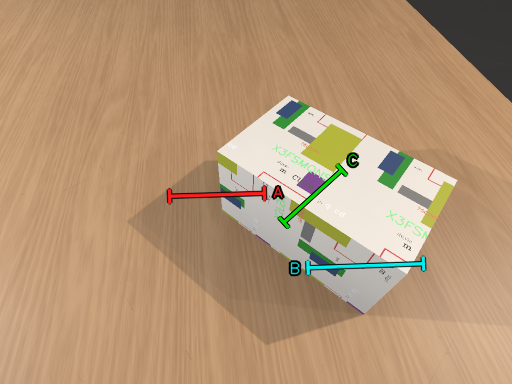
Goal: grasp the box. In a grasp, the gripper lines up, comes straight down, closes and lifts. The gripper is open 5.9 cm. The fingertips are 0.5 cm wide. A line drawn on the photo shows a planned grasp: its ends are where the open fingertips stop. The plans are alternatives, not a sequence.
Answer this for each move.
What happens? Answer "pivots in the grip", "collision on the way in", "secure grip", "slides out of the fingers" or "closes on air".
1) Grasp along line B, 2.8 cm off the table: slides out of the fingers
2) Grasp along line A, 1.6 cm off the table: collision on the way in
